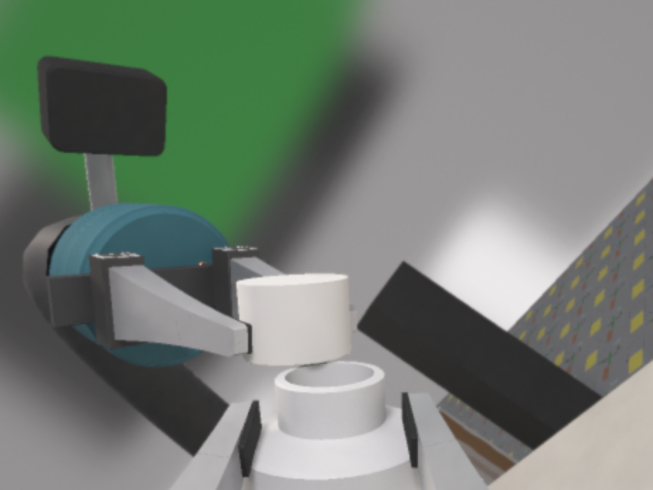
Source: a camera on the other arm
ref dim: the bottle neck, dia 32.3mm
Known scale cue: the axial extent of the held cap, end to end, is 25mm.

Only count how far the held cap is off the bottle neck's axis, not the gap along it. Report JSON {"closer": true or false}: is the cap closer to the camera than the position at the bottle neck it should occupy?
{"closer": false}
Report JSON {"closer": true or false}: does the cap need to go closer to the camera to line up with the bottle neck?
{"closer": true}
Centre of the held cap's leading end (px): [297, 352]
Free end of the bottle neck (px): [329, 374]
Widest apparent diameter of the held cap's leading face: 108 px
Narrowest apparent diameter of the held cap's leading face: 24 px
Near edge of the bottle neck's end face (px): [332, 389]
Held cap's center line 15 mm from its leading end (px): [294, 309]
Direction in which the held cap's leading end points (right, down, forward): [0.04, 0.98, 0.17]
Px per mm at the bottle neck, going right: 3.4
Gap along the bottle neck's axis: 0.8 mm
